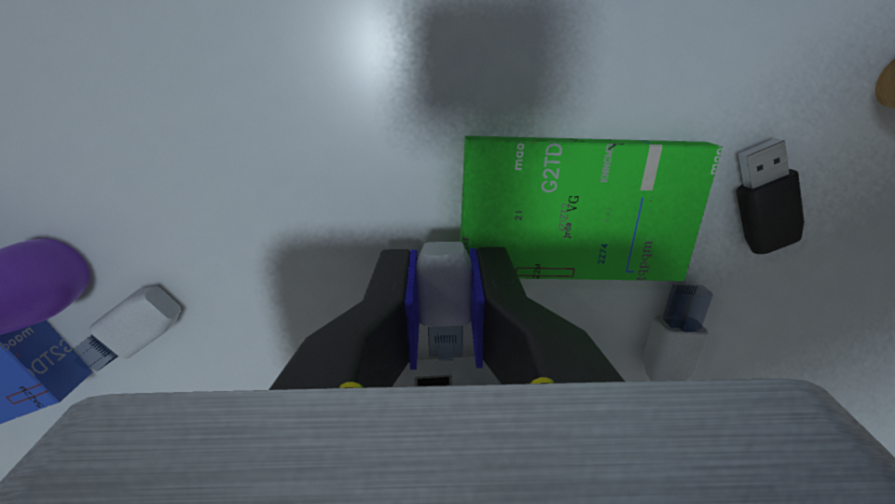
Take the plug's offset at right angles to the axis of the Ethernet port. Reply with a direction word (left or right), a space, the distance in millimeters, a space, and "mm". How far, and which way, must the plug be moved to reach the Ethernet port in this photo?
left 5.4 mm
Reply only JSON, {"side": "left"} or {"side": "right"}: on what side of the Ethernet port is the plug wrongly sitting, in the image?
{"side": "right"}
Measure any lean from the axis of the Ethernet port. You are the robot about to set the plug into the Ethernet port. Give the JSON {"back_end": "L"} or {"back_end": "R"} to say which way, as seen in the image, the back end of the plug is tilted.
{"back_end": "R"}
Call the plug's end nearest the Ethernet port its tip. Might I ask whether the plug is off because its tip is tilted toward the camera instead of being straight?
No
